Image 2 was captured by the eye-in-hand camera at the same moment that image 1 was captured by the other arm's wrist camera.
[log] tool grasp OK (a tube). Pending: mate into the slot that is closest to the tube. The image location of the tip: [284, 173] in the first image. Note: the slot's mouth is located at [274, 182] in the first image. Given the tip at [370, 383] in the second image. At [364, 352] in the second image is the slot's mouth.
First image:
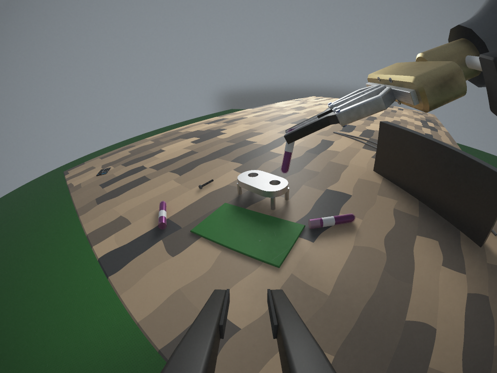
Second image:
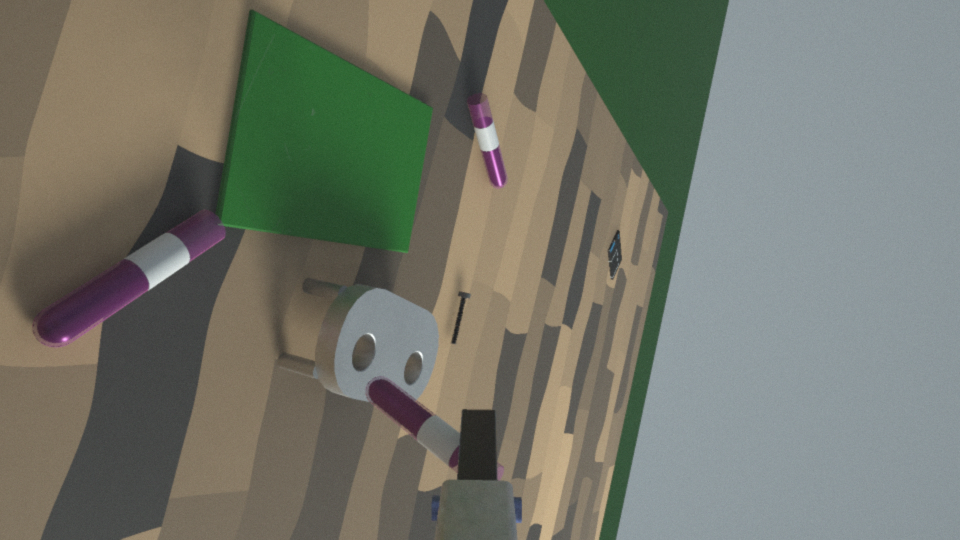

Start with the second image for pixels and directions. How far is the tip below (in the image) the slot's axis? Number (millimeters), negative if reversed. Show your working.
Tip at [370, 383], slot at [364, 352]
Gap along the axis ≈ 9.4 mm
Pushed straight in, it lands at [345, 376]
Its miss has a component of 27.7 px toward the bottom of the picture
Scale that way ≈ 3.29 px/mm
Offset = 27.7 / 3.29 = 8.4 mm
So: 8.4
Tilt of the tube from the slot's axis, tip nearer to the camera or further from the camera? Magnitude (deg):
further, 1°
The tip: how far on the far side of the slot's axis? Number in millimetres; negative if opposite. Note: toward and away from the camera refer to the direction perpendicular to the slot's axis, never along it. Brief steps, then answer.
The second image: tip at [370, 383], slot at [364, 352]
The first image: tip at [284, 173], slot at [274, 182]
Let g be the gap along the axis, d the offset away from the second image's camera, and s the offset downward in the second image
s ≈ 8.4 mm
In the second image it looks 4.3 mm out along the axis: 0.83 g + 0.56 d - 0.01 s = 4.3
In the first image it looks 10.0 mm across the axis (right is positive): -0.77 d + 0.63 s = 10.0
Solving: g = 9.4 mm, d = -6.1 mm
So: -6.1
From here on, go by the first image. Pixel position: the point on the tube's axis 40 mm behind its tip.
[291, 136]
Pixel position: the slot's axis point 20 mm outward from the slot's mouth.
[274, 165]
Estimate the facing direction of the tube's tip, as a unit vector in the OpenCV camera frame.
[-0.17, 0.95, 0.27]
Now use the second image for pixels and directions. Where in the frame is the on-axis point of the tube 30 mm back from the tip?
[443, 440]
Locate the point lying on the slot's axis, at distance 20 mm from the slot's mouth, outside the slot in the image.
[418, 367]
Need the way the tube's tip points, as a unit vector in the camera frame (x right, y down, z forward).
[-0.75, -0.44, 0.49]
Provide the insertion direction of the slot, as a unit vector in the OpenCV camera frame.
[-0.88, -0.17, 0.44]
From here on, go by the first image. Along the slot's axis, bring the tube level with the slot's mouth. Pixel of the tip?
[284, 181]
